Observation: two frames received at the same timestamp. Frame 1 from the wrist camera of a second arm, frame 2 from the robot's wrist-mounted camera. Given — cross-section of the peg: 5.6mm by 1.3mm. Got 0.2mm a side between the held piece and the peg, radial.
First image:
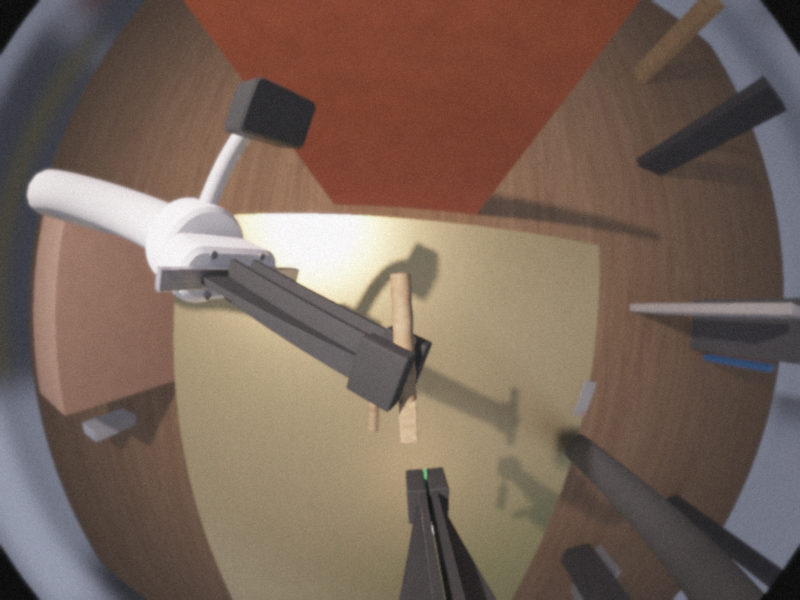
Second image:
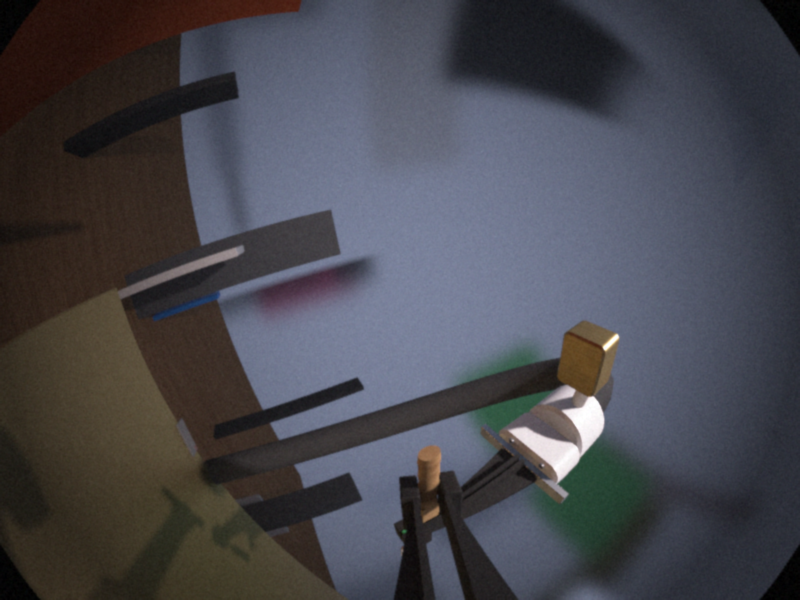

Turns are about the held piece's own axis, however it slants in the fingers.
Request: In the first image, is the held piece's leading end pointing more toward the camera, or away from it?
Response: away

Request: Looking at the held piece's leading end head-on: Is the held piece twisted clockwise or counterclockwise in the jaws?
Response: clockwise

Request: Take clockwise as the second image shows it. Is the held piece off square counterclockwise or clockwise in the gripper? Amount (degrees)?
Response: counterclockwise, 25°
